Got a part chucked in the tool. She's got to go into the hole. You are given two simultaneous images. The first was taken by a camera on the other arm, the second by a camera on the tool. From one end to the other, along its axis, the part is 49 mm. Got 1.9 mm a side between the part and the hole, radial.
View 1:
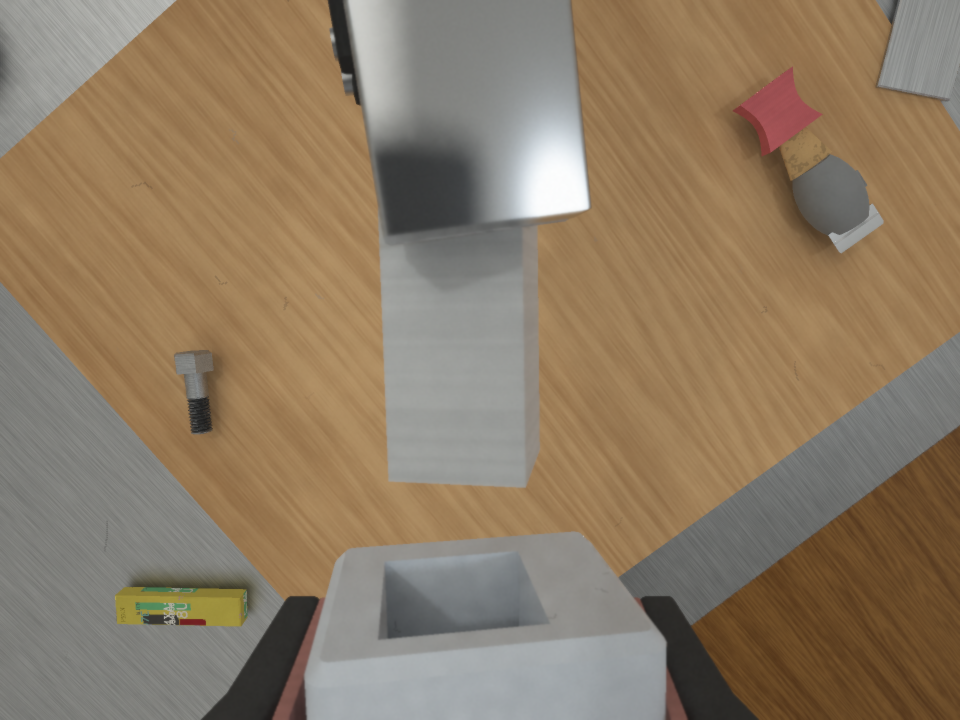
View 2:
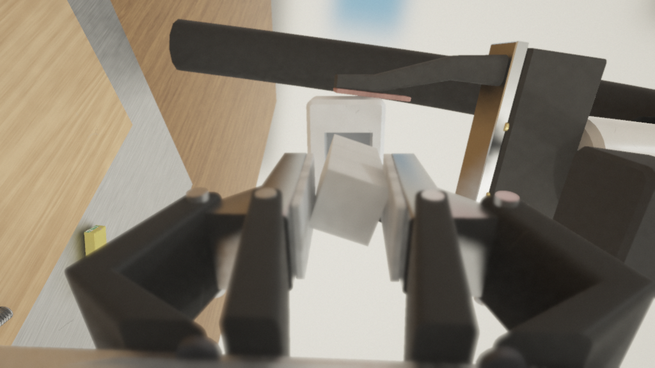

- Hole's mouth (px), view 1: [458, 589]
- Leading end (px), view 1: [470, 464]
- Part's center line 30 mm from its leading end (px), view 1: [465, 241]
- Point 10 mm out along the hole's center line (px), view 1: [456, 519]
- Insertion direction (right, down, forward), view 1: [0.02, 0.99, 0.10]
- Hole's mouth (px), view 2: [348, 156]
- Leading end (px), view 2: [348, 161]
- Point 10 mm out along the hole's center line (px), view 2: [348, 162]
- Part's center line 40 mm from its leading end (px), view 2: [348, 197]
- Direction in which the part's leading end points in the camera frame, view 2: [0.05, -0.31, 0.95]
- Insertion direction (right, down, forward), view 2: [0.06, -0.31, 0.95]
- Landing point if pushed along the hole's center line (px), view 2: [348, 151]
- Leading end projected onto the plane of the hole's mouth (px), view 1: [473, 587]

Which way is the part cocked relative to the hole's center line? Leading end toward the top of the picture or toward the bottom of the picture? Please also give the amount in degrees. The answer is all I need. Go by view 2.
0°

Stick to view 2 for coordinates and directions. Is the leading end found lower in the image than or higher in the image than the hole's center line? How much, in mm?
Higher, 2.2 mm

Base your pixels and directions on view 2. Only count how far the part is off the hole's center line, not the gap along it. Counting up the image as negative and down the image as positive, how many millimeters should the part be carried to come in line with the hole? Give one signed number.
+2.2 mm

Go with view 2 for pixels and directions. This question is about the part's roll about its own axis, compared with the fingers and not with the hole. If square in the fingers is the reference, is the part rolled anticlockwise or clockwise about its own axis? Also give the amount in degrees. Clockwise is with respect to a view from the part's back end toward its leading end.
Clockwise, 19°

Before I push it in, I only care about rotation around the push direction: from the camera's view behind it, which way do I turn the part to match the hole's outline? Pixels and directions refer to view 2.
Counterclockwise

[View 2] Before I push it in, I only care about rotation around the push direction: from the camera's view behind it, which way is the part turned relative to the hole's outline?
Clockwise
